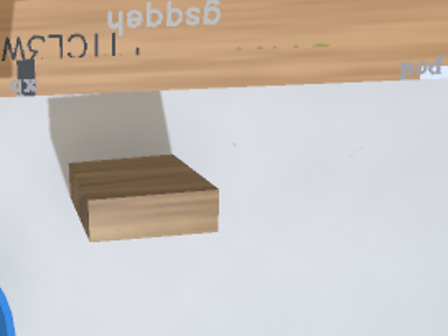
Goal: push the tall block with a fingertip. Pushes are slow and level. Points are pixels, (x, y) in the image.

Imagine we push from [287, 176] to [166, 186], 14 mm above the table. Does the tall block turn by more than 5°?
No
